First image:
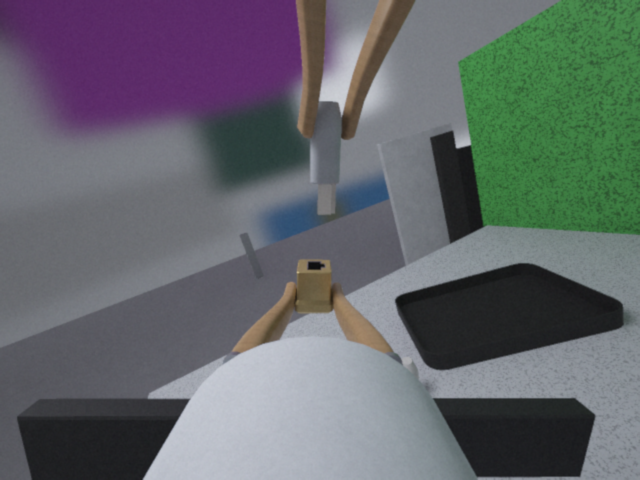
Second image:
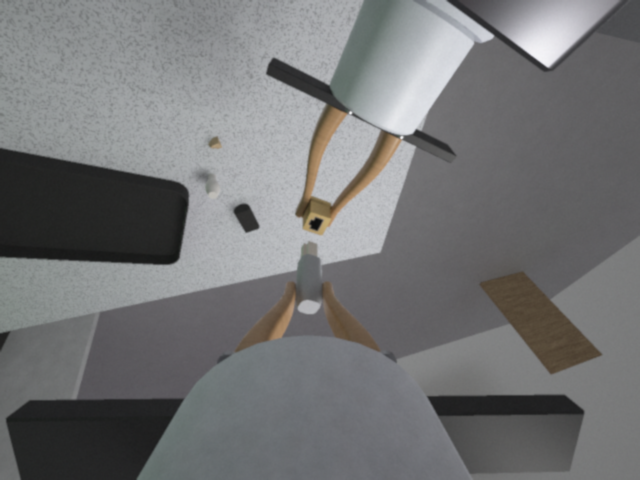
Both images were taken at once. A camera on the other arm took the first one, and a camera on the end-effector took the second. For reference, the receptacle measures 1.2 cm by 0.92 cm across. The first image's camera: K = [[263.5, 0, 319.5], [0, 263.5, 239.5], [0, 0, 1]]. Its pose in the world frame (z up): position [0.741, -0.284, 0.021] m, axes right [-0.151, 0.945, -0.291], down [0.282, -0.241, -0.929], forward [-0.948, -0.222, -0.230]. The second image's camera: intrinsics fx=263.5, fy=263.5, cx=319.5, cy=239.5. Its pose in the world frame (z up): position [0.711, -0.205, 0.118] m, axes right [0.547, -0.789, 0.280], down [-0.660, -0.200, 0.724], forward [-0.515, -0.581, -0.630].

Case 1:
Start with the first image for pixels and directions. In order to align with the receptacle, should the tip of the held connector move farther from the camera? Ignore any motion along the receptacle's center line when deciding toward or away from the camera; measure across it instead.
No
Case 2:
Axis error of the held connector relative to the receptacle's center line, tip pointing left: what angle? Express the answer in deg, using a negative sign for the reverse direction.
0
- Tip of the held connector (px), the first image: (324,212)
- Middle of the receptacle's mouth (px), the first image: (314,265)
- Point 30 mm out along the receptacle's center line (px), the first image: (314,210)
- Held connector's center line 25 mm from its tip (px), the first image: (325,162)
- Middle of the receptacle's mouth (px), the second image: (316,224)
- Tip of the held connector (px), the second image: (309,247)
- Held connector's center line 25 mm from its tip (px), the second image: (309,273)
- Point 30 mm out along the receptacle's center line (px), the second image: (317,248)
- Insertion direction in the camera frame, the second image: [-0.02, -0.63, 0.78]
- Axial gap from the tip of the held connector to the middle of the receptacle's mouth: 28.9 mm
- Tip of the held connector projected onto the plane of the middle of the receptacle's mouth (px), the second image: (309,224)
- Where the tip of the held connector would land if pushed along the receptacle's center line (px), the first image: (323,264)
